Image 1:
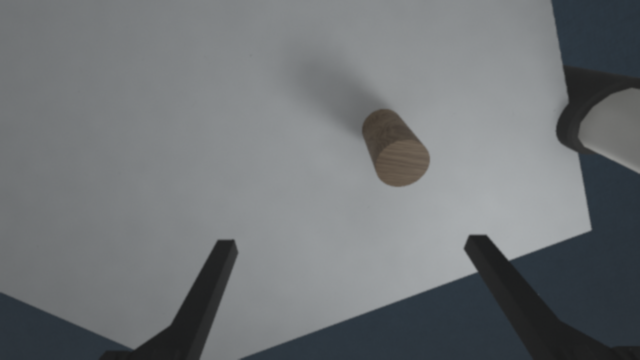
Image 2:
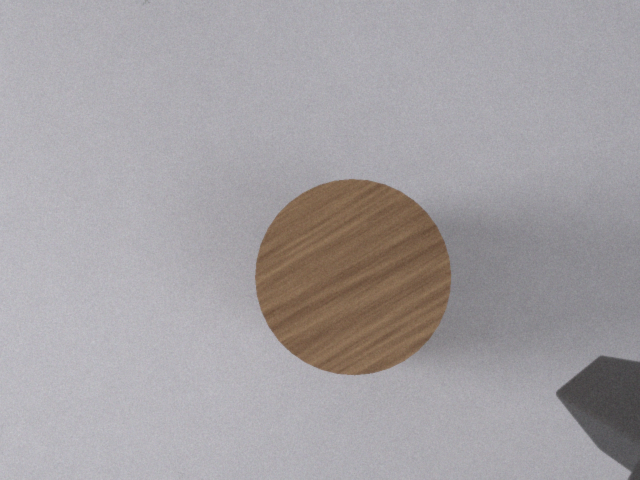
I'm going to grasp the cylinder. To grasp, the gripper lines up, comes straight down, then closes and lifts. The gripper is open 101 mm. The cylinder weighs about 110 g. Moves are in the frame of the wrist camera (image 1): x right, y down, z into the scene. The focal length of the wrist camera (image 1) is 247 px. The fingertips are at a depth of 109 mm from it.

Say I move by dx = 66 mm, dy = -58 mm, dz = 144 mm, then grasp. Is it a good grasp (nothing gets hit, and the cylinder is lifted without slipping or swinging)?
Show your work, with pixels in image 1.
Open fingertips: (347, 152) and (446, 149)
Their height above the table: 66 mm
Way in: clear.
The fingers overlap it by 27 mm from their tips.
Width at the pads: 49 mm
Once gripped, the pads press on it head-on.
Weight: about 110 g
Center of mass: (390, 144), 1 mm horizontally from the middle of where it's gripped
The pads can hold that.
Answer: Yes.
